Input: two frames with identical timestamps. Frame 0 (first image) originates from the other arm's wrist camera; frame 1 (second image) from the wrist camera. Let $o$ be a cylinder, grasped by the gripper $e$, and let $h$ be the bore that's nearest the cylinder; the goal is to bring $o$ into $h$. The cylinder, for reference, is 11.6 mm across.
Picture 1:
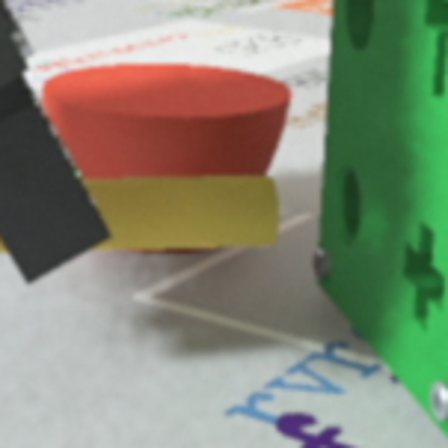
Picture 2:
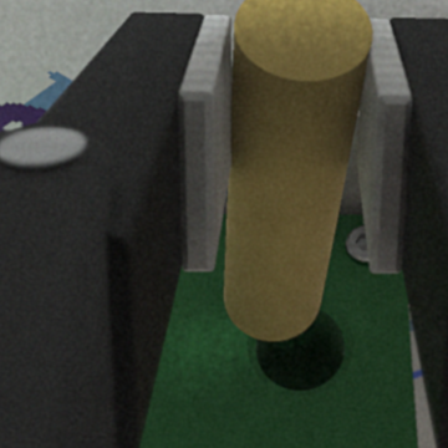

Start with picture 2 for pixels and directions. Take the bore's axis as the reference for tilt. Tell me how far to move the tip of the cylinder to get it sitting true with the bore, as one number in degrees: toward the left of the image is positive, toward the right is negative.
-4°
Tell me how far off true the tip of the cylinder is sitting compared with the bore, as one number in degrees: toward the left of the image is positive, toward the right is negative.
4°
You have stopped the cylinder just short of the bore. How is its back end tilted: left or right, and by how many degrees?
Right, 4°
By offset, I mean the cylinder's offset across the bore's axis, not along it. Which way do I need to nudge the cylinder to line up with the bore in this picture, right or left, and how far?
Right, 3.5 mm
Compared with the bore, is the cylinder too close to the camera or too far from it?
Too close
